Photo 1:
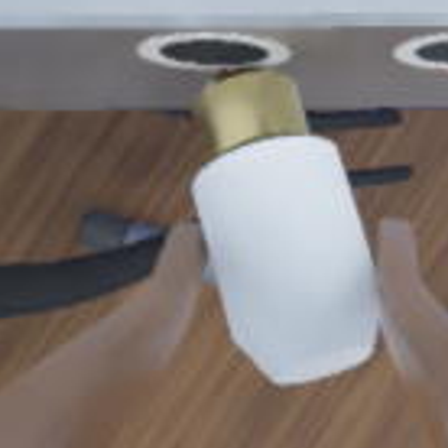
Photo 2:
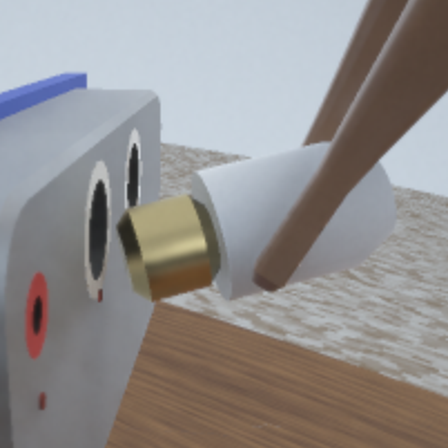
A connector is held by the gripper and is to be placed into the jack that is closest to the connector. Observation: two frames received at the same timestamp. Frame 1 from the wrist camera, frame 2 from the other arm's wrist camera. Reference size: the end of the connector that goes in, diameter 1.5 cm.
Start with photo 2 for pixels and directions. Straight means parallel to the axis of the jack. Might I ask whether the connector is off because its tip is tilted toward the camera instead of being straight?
Yes
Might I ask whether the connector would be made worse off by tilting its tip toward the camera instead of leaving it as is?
Yes
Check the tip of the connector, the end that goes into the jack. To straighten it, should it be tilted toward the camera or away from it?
Away from it
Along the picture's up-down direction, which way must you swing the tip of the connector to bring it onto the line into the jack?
Upward
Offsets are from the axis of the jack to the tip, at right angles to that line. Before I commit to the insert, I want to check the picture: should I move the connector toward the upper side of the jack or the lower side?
Move it toward the upper side in the picture.
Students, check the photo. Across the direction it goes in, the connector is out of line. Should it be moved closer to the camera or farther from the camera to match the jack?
Closer
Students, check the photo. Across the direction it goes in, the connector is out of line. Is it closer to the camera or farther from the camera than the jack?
Farther
